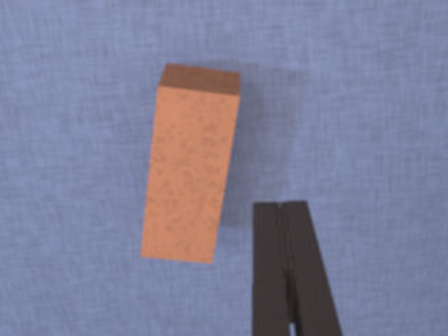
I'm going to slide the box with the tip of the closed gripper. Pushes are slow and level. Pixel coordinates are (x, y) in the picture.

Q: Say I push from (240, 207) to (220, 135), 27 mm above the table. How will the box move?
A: It slides, and turns counterclockwise by about 15° (seen from above).
